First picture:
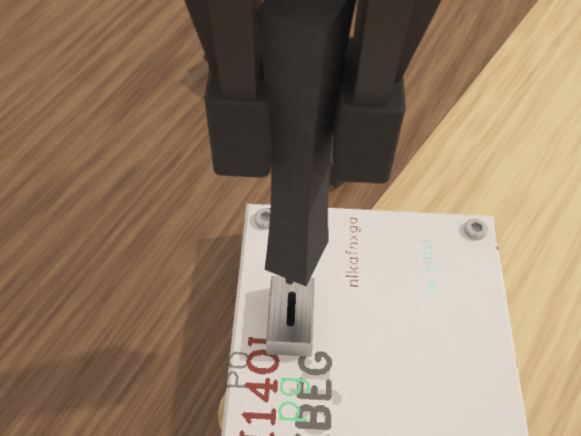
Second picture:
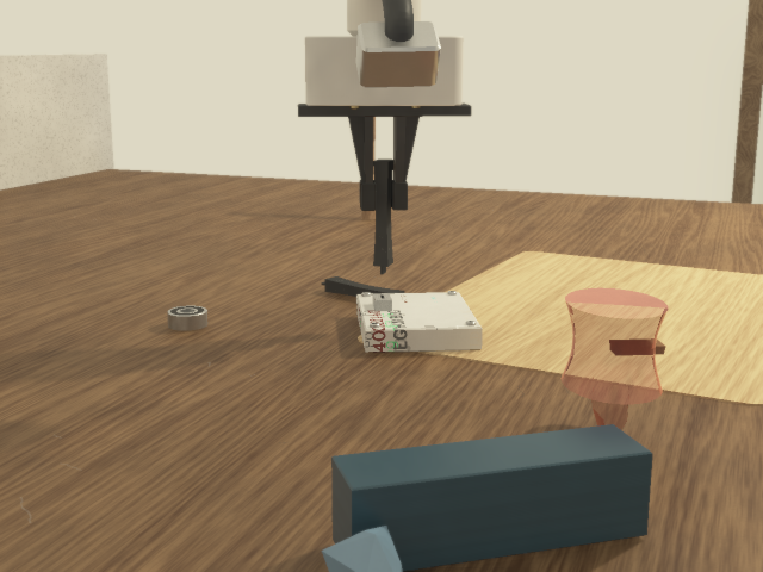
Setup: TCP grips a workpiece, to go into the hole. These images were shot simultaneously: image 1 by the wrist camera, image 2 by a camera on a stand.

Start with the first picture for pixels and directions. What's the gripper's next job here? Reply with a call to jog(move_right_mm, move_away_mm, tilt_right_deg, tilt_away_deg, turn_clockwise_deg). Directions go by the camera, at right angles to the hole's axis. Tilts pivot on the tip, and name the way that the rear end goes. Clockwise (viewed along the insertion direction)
jog(-0.7, -2.3, 0, 0, -21)

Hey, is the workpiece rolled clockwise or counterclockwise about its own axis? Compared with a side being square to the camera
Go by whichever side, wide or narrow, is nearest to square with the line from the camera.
Clockwise

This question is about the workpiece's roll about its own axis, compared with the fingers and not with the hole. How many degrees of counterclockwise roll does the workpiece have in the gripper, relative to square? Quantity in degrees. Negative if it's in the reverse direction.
-21
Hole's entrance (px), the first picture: (291, 308)
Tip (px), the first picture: (296, 268)
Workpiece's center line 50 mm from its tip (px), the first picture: (305, 91)
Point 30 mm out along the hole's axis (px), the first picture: (294, 234)
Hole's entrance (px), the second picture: (382, 296)
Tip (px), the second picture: (383, 273)
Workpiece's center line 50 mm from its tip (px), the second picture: (383, 188)
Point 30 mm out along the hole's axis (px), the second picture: (382, 246)
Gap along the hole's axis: 13.6 mm
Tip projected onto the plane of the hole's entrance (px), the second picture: (383, 295)
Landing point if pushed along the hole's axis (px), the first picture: (294, 299)
